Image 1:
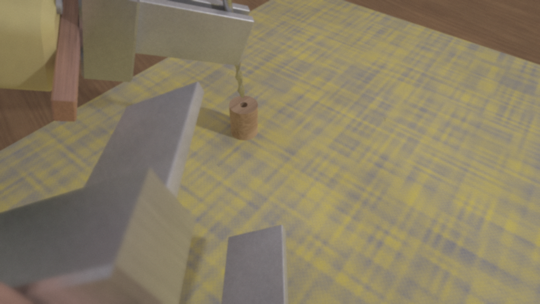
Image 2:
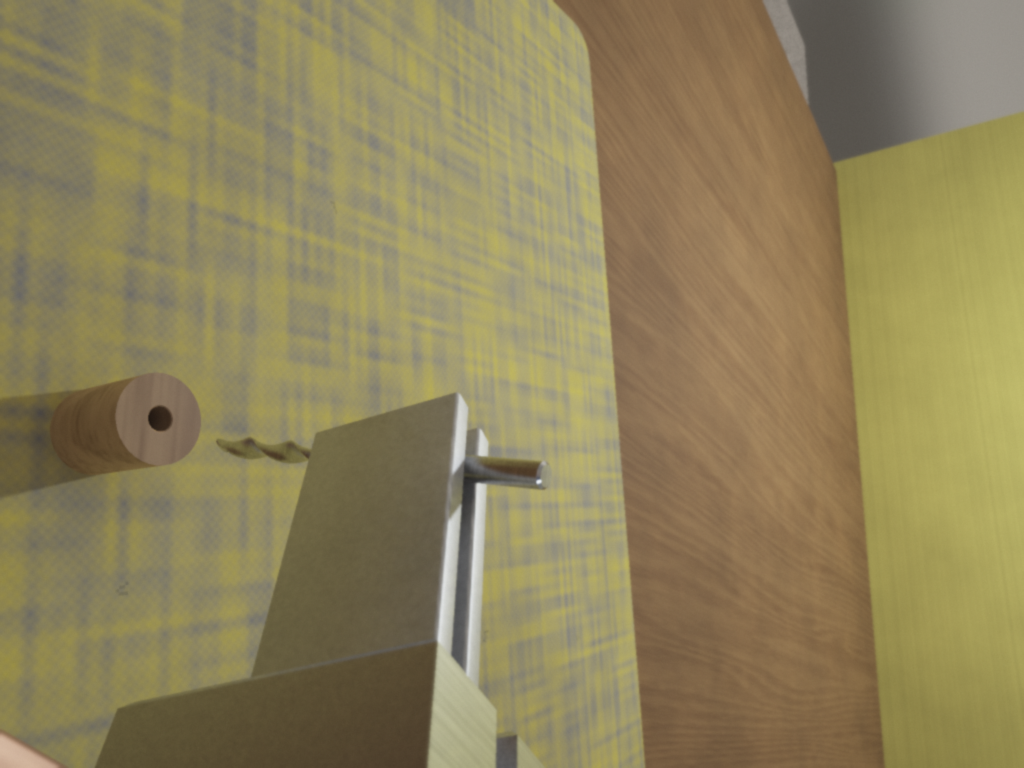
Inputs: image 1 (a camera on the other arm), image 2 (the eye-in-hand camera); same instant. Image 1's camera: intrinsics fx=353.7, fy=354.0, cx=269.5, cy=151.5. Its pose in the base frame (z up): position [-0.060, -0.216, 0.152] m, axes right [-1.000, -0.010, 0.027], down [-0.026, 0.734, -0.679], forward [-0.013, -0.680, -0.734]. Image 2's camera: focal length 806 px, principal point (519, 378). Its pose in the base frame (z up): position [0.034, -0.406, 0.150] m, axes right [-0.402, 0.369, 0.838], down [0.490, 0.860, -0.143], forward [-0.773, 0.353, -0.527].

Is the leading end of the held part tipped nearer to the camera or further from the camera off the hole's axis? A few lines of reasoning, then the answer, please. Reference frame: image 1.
If it were straight, the held part would be seen about 52° from end-on
It's seen about 44° from end-on
Its rear end leans 52 - 44 = 8° nearer to the camera, so its leading end points further from the camera
=> Further
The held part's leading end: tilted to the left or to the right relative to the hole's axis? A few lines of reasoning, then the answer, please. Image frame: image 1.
Leading end at (241, 95)
50 mm back along its center line: (229, 12)
If it were straight, that would be at (238, 3)
The difference has a component of 9.3 px to the left
At about 2.37 px/mm, that's 9.3 / 2.37 = 3.9 mm
Its rear end leans asin(3.9 / 50) = 4° that way, so its leading end points to the right
=> Right
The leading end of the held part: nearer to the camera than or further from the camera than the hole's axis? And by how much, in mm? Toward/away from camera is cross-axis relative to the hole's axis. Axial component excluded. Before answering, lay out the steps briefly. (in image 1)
Image 1: leading end at (241, 95), hole at (243, 104)
Image 2: leading end at (224, 445), hole at (160, 418)
Let g be the gap along the axis, d the offset away from image 1's camera, and s the offset to the right in image 1
s ≈ -0.7 mm
In image 1 it looks 4.8 mm out along the axis: 0.77 g + 0.64 d = 4.8
In image 2 it looks 6.6 mm across the axis (down is positive): -0.89 d - 0.46 s = 6.6
Solving: g = 12.1 mm, d = -7.1 mm
=> Nearer, 7.1 mm
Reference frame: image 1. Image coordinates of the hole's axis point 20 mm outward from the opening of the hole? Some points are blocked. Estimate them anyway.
(242, 75)
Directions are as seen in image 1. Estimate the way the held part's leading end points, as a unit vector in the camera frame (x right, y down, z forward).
[0.04, 0.56, 0.83]
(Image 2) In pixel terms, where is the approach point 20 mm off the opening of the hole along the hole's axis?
(234, 404)
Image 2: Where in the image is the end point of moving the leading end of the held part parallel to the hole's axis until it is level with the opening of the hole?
(180, 452)
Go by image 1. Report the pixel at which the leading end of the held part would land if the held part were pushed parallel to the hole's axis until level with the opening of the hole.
(242, 112)
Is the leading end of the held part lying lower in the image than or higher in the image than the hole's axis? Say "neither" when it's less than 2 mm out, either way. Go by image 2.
Lower
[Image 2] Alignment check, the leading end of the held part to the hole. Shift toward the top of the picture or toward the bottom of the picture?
Up
